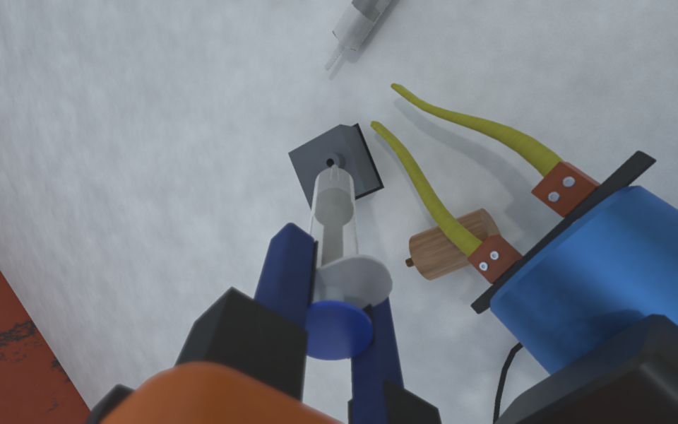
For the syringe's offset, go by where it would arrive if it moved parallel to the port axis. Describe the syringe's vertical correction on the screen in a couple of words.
Move it up
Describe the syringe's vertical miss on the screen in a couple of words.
Too far down
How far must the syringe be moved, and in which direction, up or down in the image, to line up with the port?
3.1 mm up
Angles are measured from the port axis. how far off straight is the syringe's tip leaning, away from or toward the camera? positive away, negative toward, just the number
+23°
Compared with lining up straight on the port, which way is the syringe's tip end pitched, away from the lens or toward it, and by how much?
Away from the lens, 23°
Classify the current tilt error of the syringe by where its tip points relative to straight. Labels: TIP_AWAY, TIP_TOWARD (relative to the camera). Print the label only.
TIP_AWAY
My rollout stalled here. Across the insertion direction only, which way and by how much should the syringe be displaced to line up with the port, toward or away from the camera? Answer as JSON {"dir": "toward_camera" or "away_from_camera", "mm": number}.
{"dir": "away_from_camera", "mm": 11.3}
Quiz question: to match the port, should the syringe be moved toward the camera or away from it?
Away from it
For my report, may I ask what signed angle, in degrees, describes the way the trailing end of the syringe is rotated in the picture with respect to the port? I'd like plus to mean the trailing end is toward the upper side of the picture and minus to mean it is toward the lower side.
-24°
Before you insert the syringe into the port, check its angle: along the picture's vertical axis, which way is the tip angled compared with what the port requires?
Up
